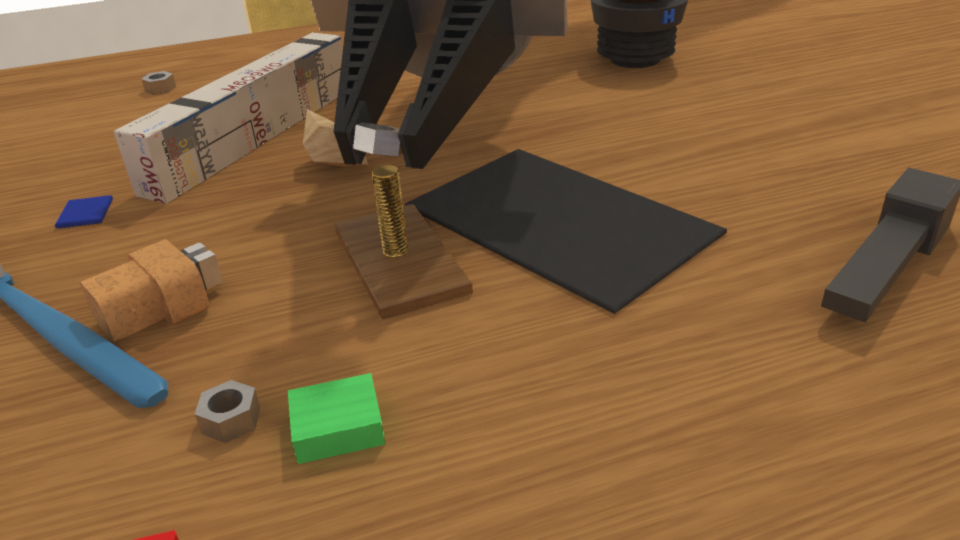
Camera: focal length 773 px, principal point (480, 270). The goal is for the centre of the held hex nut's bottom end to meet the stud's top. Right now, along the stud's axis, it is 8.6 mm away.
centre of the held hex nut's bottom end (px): (378, 151)
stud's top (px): (384, 170)
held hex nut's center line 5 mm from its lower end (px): (380, 137)
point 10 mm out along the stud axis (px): (381, 145)
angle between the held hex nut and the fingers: 53.3 deg
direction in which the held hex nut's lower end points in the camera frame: [-0.16, 0.95, 0.28]
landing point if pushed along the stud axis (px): (381, 173)
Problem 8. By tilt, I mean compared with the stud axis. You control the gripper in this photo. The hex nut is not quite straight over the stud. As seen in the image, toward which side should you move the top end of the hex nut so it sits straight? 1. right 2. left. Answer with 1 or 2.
2
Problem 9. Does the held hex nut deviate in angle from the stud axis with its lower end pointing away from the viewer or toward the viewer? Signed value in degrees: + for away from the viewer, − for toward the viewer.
-15.6
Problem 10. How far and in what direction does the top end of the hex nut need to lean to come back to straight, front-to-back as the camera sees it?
15.6° toward the camera
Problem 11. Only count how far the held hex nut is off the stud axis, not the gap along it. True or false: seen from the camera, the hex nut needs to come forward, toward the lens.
False
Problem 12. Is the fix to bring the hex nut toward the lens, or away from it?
Away from the lens, 1.7 mm.
